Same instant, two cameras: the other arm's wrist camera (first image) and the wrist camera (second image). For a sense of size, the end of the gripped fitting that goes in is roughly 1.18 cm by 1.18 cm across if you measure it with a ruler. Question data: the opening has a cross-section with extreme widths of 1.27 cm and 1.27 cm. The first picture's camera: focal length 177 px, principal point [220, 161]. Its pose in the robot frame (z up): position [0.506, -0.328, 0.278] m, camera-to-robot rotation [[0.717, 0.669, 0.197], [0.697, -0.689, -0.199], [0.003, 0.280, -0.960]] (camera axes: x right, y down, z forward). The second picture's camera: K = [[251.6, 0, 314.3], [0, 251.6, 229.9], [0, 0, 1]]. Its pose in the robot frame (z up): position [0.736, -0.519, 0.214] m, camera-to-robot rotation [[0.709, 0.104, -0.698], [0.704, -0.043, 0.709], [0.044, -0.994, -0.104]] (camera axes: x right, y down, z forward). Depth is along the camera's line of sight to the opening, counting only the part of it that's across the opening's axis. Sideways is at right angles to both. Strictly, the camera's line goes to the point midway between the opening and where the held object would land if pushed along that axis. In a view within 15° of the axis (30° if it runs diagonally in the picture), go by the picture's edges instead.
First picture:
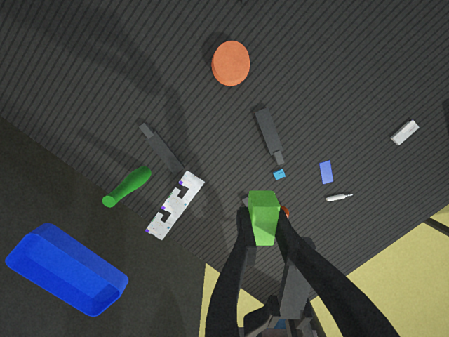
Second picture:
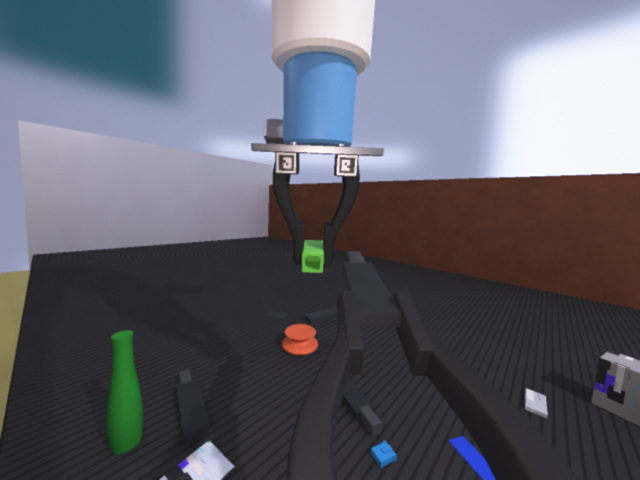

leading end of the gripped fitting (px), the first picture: [306, 242]
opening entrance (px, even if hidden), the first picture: [258, 235]
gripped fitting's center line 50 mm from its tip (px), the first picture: [294, 286]
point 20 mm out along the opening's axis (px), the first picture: [256, 253]
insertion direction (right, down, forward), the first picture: [0.00, -0.90, -0.43]
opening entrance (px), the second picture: [312, 262]
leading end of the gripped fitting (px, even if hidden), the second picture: [353, 258]
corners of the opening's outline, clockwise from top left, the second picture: [305, 255], [320, 256], [319, 270], [304, 269]
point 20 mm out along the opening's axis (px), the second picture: [311, 273]
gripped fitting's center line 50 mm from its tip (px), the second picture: [364, 283]
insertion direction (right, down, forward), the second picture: [0.02, -0.26, 0.96]
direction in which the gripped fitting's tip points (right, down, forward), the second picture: [0.01, -0.22, 0.98]
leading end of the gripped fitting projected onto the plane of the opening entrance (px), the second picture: [353, 257]
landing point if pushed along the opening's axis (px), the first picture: [306, 242]
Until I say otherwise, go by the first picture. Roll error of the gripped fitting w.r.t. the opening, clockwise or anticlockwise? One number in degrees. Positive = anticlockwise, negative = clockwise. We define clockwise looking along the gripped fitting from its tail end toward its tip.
2
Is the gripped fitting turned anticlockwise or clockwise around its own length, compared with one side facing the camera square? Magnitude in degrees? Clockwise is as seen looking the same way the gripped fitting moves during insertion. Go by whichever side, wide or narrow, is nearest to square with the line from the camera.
clockwise, 31°
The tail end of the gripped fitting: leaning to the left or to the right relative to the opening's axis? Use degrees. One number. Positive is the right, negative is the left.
1
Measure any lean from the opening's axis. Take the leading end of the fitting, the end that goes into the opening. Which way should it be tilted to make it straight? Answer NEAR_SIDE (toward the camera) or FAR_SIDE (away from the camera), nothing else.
NEAR_SIDE
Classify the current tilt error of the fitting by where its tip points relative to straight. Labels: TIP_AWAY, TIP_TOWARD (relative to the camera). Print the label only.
TIP_AWAY
